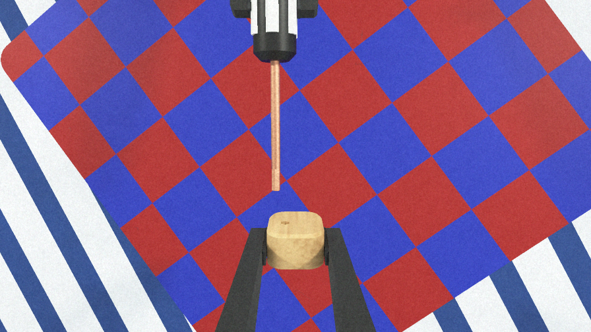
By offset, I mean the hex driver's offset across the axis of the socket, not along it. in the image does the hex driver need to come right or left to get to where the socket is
right
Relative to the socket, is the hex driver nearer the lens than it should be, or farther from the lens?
Nearer
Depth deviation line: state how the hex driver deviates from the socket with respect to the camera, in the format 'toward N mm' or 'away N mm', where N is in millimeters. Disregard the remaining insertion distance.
toward 2.8 mm
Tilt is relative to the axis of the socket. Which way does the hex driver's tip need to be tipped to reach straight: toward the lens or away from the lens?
Away from the lens, by 2°.
